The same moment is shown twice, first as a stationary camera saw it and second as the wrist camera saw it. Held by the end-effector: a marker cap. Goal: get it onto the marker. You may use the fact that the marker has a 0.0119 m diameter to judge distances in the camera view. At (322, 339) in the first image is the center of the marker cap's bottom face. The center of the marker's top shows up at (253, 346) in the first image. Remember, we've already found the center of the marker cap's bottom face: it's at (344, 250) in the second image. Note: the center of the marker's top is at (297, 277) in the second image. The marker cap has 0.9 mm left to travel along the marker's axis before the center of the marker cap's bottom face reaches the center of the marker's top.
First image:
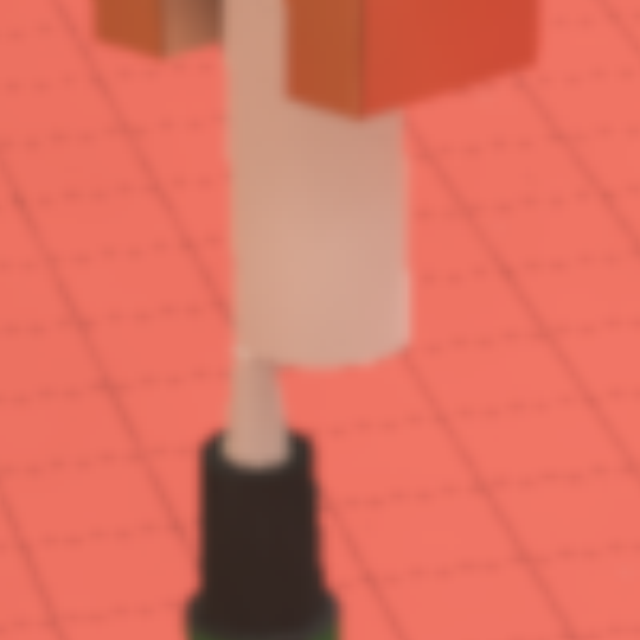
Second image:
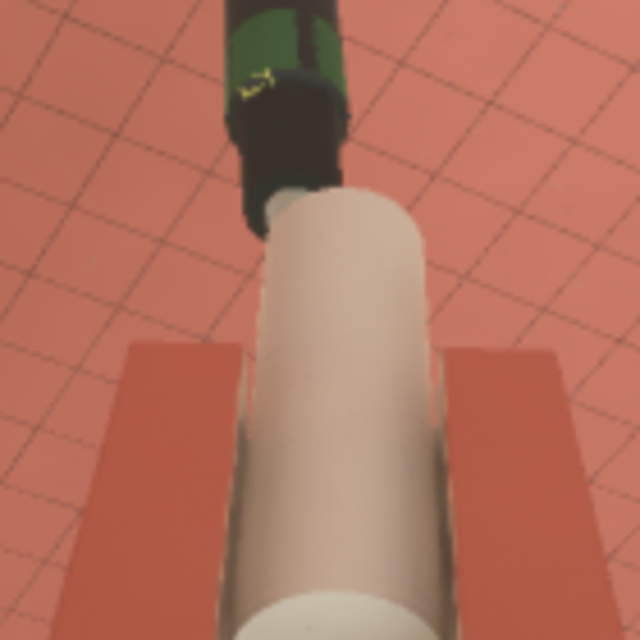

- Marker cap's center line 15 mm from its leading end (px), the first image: (317, 180)
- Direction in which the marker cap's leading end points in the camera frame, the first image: [0.05, 0.98, 0.22]
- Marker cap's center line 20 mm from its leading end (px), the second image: (341, 390)
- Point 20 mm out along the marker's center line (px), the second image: (306, 429)
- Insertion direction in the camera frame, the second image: [-0.05, -0.53, 0.84]
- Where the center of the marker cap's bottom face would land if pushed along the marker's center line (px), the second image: (343, 244)
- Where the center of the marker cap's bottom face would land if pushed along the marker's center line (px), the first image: (322, 348)
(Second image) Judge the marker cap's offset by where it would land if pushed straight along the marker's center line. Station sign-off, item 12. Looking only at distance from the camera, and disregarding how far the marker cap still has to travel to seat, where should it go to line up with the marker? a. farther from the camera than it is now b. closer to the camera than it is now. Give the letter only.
a
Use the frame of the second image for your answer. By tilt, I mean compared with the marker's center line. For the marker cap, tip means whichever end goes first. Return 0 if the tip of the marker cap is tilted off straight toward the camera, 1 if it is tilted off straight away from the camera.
1
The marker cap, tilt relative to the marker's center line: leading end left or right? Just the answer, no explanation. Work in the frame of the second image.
Right
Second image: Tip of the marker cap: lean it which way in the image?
Left
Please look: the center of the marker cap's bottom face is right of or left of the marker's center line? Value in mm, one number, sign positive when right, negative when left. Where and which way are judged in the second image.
+5
